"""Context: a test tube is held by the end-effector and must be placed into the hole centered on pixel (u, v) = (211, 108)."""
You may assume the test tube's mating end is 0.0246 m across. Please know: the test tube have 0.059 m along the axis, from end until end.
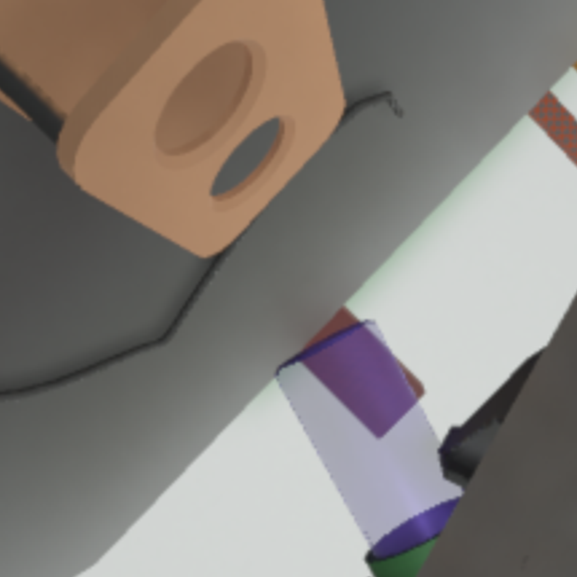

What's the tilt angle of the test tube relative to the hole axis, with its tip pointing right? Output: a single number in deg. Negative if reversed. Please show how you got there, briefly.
Tip at x=322, y=344
30 mm back along its center line: x=389, y=467
If it were straight, that would be at x=421, y=443
The difference has a component of 39.7 px left
At about 4.56 px/mm, that's 39.7 / 4.56 = 8.7 mm
Its tail end leans asin(8.7 / 30) = 17° that way, so its tip points right
Answer: 17
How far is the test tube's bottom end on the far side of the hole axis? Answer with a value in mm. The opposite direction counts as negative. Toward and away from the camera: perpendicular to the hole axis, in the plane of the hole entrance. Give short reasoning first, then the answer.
Tip at x=322, y=344, hole at x=211, y=108
Gap along the axis ≈ 46.5 mm
Pushed straight in, it lands at x=162, y=185
Its miss has a component of 14.7 px away from the camera
Scale that way ≈ 2.35 px/mm
Offset = 14.7 / 2.35 = 6.3 mm
Answer: 6.3
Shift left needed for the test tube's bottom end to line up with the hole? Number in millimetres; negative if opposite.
-18.0
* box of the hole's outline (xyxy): [161, 49, 259, 162]
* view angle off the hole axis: 65 deg
